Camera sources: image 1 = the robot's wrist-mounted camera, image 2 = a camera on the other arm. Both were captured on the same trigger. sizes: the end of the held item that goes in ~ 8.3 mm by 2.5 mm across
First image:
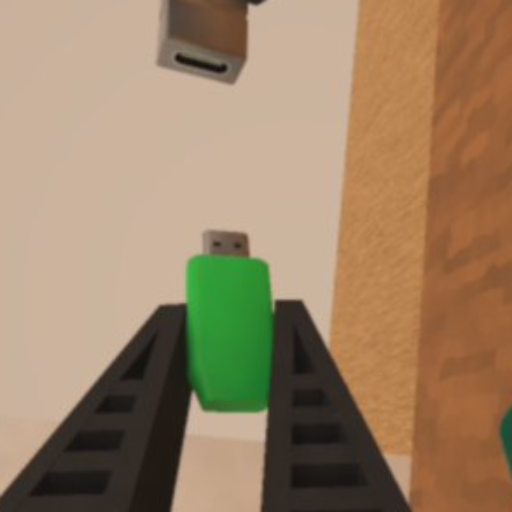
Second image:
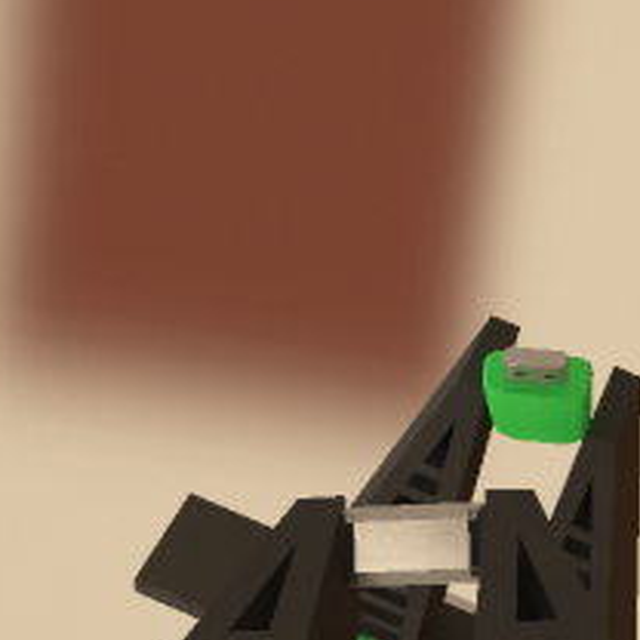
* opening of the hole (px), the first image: (201, 62)
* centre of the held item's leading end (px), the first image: (225, 234)
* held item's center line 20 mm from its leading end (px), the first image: (230, 329)
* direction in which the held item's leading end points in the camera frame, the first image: [-0.10, -0.83, 0.55]
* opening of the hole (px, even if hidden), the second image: (439, 538)
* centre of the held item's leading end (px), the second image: (535, 357)
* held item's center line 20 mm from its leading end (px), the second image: (540, 403)
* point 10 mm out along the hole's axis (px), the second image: (448, 536)
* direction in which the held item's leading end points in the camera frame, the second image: [-0.07, -0.22, -0.97]
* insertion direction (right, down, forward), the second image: [-0.06, -0.02, -1.00]
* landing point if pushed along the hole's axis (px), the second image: (531, 338)
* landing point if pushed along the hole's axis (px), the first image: (226, 151)
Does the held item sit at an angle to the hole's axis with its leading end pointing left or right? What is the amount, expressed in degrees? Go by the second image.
0°
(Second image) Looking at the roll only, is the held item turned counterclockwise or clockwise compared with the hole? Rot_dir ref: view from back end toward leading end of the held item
counterclockwise
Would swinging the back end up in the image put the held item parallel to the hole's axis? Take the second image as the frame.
yes
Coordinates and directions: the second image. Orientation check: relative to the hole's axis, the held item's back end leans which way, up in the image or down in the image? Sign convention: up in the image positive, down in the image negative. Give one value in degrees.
-12
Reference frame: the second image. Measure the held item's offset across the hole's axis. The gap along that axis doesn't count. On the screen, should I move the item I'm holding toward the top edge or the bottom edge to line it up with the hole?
bottom
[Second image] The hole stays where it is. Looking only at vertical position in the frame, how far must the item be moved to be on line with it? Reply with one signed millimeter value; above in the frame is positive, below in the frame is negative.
-22 mm
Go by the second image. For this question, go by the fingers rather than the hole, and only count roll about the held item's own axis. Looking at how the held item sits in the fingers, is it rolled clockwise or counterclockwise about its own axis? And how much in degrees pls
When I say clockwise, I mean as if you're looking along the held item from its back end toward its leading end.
17° clockwise
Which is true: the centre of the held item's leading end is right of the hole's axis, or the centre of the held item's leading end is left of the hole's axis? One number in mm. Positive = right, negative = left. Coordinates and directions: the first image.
5
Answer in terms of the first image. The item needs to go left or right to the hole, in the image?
Left
